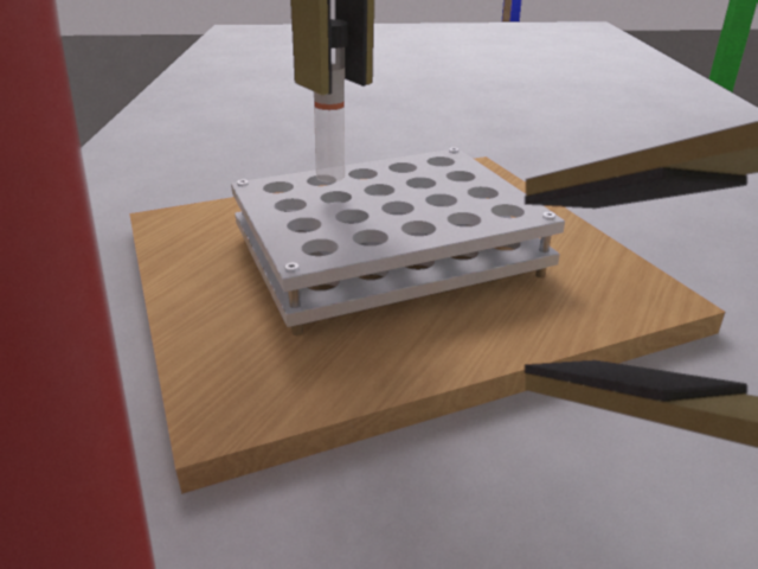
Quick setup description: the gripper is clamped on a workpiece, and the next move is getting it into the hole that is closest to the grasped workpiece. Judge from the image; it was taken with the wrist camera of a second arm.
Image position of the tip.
[330, 177]

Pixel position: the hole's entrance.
[336, 197]

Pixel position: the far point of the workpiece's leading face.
[330, 172]

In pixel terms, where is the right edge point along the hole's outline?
[352, 196]

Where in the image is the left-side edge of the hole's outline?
[319, 197]

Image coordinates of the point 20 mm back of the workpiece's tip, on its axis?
[329, 138]

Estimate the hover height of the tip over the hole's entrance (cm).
1.2

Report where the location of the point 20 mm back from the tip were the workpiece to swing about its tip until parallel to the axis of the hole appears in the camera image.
[328, 138]

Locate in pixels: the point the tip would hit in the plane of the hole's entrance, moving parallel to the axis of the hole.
[331, 199]

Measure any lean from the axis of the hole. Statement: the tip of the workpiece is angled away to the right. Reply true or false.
false

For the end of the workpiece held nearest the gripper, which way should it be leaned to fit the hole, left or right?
left

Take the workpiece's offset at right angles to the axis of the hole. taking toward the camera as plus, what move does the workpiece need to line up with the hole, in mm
-3 mm

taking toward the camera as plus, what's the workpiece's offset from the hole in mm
+3 mm

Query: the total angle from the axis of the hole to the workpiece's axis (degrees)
2
